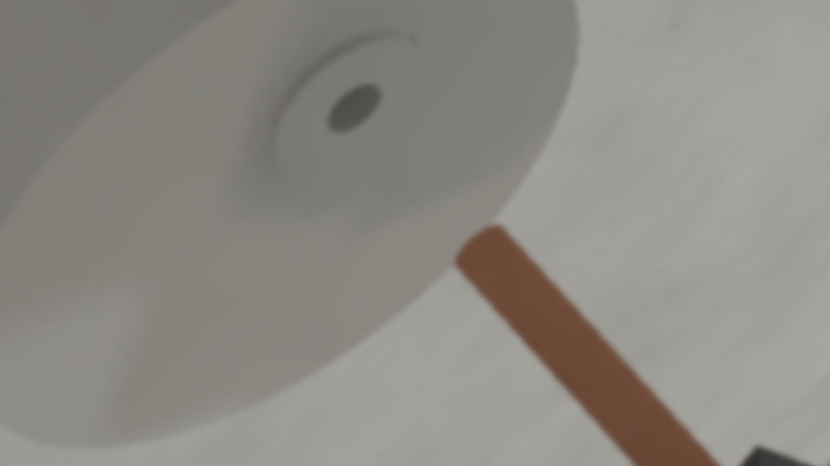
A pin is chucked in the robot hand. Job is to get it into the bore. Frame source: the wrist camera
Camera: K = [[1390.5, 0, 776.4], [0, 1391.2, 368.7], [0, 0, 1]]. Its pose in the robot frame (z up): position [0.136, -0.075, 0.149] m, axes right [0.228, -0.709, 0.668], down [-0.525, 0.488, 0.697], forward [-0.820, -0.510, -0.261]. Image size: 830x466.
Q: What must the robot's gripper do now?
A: It's lined up and straight, so push it straight in.
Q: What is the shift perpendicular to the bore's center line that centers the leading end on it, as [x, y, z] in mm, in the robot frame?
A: [0.0, 0.0, 0.0]
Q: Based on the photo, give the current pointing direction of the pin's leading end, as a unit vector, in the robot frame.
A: [0.07, 0.03, -1.00]
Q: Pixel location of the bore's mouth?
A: (354, 108)
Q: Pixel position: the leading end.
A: (479, 246)
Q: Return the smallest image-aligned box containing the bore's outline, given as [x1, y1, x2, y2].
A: [326, 84, 381, 132]
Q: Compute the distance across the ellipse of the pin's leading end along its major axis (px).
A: 63 px
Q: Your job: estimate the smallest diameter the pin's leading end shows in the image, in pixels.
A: 24 px
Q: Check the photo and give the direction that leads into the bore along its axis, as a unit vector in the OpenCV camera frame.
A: [-0.67, -0.72, 0.19]
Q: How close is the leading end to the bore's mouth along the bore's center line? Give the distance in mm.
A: 22.2 mm
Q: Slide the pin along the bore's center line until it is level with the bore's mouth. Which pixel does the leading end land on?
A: (354, 108)
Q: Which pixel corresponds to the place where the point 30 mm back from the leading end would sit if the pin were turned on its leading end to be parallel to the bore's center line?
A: (659, 446)
